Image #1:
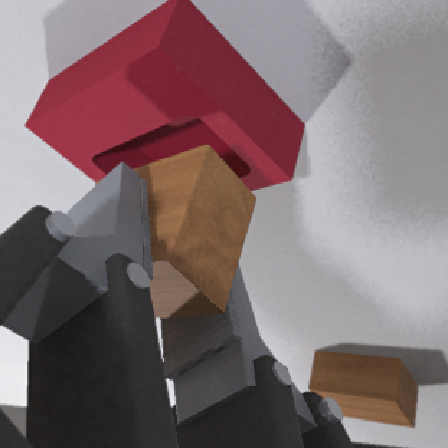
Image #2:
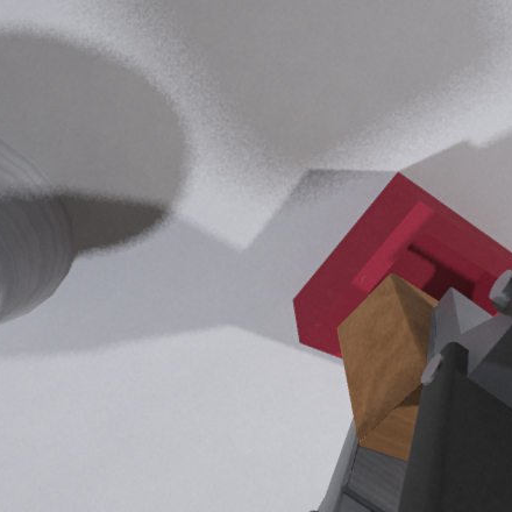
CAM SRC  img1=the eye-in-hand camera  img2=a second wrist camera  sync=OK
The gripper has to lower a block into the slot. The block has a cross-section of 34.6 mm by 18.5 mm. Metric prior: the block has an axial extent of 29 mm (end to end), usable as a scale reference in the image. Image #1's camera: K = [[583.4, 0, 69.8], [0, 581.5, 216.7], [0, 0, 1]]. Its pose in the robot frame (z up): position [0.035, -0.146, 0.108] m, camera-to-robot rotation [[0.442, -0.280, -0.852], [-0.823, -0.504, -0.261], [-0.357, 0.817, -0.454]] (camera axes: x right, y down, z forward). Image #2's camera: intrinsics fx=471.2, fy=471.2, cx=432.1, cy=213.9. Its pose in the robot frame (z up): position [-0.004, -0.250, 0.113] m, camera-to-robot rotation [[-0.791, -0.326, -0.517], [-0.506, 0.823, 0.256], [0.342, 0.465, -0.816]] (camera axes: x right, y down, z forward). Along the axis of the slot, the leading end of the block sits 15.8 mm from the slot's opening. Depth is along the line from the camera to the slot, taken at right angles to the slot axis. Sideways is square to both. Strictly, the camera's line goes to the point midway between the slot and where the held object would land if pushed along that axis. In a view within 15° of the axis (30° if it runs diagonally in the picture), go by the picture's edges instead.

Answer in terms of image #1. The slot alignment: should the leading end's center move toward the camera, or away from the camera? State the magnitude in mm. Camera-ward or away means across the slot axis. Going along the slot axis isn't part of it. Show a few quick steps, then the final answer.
Image #1: leading end at (171,190), slot at (165,165)
Image #2: leading end at (417,331), slot at (445,294)
Let g be the gap along the axis, d the offset away from image #1's camera, and s the offset to the right in image #1
s ≈ 3.3 mm
In image #1 it looks 5.0 mm out along the axis: 0.82 g + 0.57 d - 0.01 s = 5.0
In image #2 it looks -10.1 mm across the axis (right is positive): 0.85 d + 0.52 s = -10.1
Solving: g = 15.8 mm, d = -13.9 mm
Answer: 13.9 mm away

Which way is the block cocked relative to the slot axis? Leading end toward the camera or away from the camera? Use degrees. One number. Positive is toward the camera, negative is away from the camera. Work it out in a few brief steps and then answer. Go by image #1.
If it were straight, the block would be seen about 57° from end-on
It's seen about 54° from end-on
Its rear end leans 57 - 54 = 3° toward the camera, so its leading end points away from the camera
Answer: -3

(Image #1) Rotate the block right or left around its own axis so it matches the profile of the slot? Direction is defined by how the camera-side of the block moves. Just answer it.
Left

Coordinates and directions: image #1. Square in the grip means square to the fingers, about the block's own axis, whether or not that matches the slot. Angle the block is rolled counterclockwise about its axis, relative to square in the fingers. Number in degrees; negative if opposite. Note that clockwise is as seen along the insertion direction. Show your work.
Across its leading end, its midline runs from (145,164) to (195,214)
Square in the fingers, that would run from (142,166) to (198,213)
So it's rolled about 6° clockwise
Answer: -6
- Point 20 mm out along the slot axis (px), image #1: (143,227)
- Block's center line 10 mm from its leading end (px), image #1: (158,224)
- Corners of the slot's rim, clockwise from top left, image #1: (86,158), (193,112), (256,173), (144,205)
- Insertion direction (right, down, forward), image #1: [0.36, -0.82, 0.45]
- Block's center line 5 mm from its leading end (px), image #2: (423,346)
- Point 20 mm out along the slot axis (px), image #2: (475,344)
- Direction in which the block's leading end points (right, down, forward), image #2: [-0.29, -0.49, 0.82]
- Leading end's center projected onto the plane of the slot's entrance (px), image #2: (398,291)
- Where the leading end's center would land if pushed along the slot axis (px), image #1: (189,138)
